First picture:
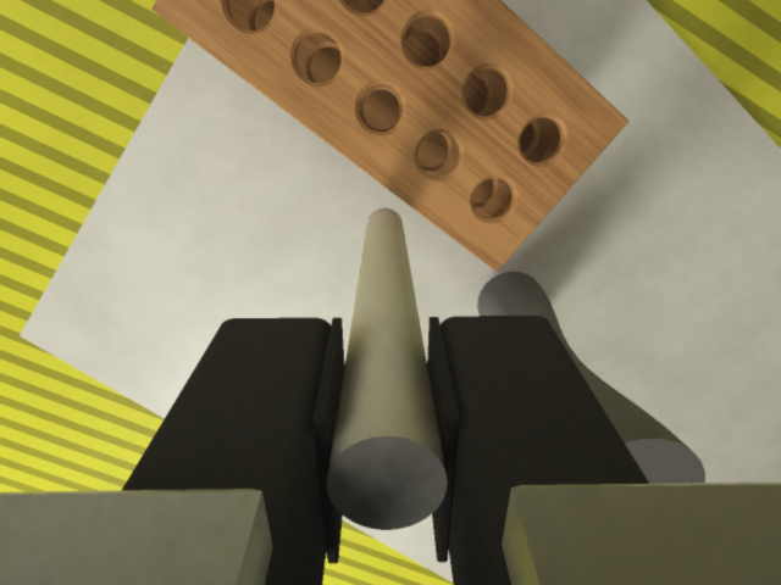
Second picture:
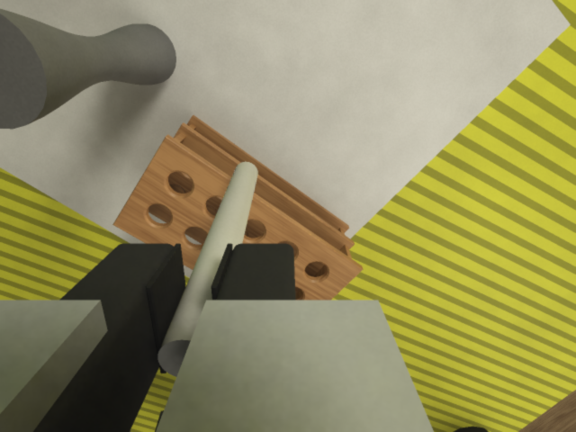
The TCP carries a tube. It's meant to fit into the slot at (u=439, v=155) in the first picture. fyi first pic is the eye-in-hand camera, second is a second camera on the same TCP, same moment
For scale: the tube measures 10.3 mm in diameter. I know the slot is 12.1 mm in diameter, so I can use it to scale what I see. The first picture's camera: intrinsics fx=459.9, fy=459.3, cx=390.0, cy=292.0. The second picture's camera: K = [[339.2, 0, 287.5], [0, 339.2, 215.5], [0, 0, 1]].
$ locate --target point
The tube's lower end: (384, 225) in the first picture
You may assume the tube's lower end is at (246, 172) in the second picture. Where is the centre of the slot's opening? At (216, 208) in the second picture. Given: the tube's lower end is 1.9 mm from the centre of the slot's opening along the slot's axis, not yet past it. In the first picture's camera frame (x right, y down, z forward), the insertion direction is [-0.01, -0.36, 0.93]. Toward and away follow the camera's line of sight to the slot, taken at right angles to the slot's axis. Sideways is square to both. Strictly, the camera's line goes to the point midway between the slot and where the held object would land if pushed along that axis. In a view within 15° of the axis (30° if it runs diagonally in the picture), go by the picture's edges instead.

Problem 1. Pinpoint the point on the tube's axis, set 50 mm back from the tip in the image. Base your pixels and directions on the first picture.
(385, 284)
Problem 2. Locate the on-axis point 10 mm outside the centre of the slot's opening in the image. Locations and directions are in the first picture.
(443, 159)
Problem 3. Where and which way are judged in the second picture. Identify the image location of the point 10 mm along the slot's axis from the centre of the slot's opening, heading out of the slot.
(212, 218)
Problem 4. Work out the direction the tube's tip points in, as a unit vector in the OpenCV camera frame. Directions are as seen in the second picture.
[0.00, -0.46, 0.89]
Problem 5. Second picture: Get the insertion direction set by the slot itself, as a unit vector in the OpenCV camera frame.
[0.00, -0.46, 0.89]
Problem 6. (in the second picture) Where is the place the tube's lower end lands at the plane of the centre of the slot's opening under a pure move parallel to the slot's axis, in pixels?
(247, 170)
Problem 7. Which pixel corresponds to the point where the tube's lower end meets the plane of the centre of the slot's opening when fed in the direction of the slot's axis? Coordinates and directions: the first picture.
(384, 223)
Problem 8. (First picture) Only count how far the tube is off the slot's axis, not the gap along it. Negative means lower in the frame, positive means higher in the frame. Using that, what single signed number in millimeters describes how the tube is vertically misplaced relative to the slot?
-19.1 mm
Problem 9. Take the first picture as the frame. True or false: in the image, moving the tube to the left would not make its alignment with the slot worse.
False
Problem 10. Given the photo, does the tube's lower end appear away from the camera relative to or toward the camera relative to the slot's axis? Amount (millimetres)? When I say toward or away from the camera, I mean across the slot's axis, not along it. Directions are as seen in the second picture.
Toward, 23.6 mm
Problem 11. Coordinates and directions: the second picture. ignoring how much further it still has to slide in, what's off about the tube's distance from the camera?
it's too close
